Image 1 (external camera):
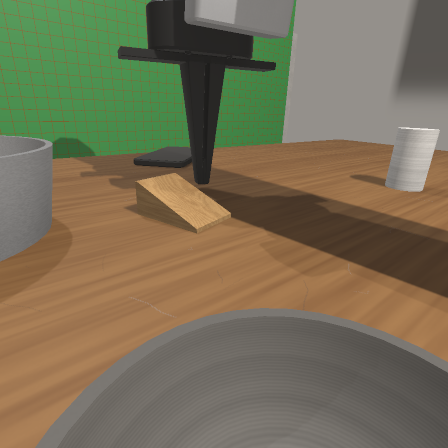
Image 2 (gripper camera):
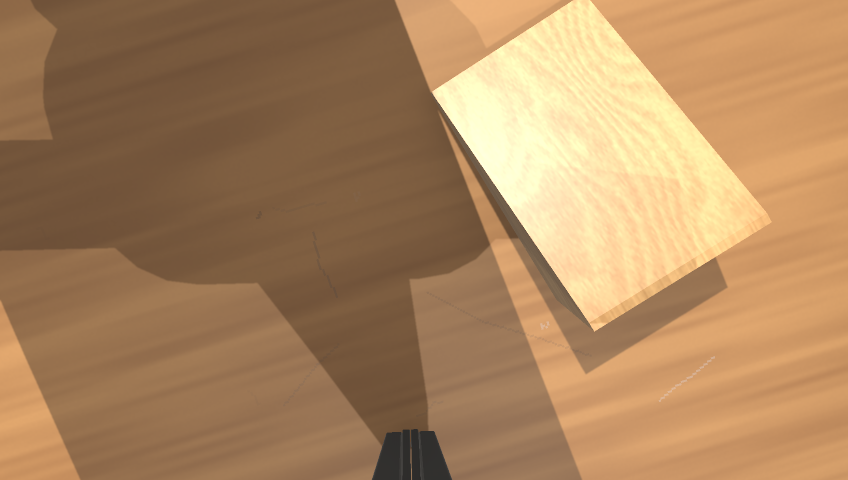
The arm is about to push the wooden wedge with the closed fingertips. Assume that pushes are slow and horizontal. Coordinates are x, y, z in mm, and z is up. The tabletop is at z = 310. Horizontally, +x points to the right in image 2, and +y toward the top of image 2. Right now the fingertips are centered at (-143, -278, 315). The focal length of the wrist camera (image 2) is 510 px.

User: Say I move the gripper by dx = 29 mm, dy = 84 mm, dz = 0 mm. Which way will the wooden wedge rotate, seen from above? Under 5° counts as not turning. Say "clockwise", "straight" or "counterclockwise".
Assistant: clockwise
